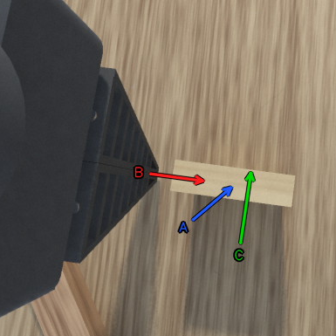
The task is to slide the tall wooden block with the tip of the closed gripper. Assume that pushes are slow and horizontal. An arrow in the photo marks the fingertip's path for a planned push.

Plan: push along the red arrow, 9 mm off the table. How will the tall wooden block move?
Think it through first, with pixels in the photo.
The push goes from (150, 173) to (202, 180).
In the photo, it goes mostly right.
The center of mass is at (235, 184).
The push's line passes through the center of mass.
Pushing right, through the center of mass, slides it with almost no turn.
Answer: It slides along with almost no turn.
